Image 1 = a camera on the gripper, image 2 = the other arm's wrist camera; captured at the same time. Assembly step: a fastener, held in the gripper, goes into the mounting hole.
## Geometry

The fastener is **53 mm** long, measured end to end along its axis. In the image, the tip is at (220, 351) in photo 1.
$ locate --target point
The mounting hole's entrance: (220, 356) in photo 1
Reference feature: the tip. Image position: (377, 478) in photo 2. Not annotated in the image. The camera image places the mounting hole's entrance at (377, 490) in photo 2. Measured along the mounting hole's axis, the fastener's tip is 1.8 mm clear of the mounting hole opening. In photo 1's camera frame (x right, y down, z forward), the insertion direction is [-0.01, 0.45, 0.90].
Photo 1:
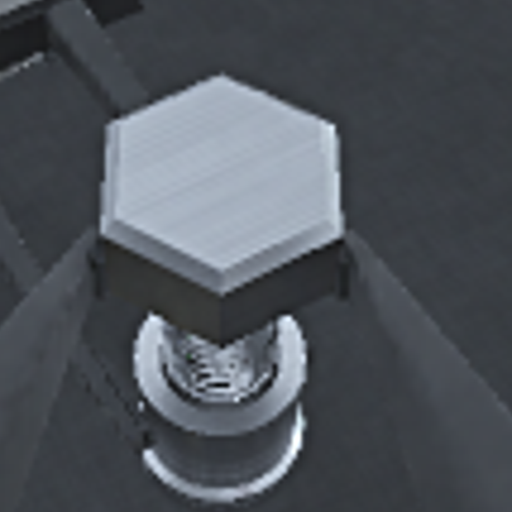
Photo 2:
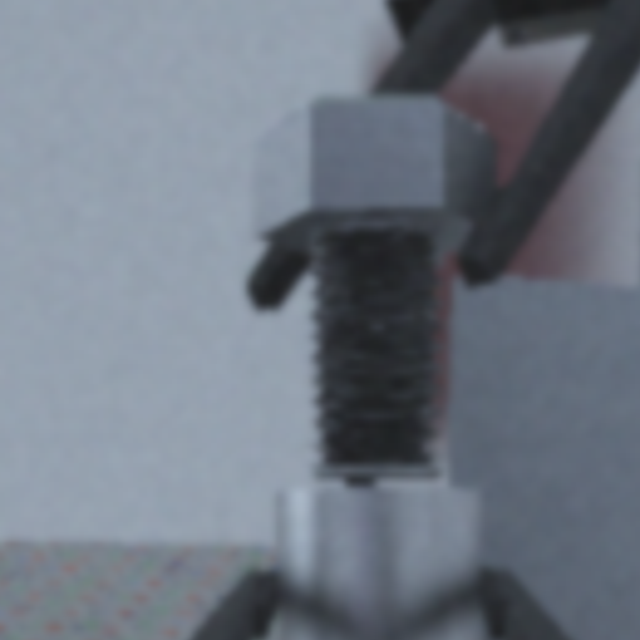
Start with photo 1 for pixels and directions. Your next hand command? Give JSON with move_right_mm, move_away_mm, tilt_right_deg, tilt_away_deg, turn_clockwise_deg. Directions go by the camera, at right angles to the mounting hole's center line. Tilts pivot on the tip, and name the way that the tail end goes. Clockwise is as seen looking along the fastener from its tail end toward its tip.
{"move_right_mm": 0.0, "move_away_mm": 0.0, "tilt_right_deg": 0, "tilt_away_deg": 0, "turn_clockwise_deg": 0}
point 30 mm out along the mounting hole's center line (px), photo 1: (220, 266)
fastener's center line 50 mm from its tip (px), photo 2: (376, 147)
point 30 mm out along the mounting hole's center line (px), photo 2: (376, 287)
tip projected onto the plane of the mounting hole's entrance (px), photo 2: (377, 490)
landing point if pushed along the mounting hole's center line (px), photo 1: (220, 356)
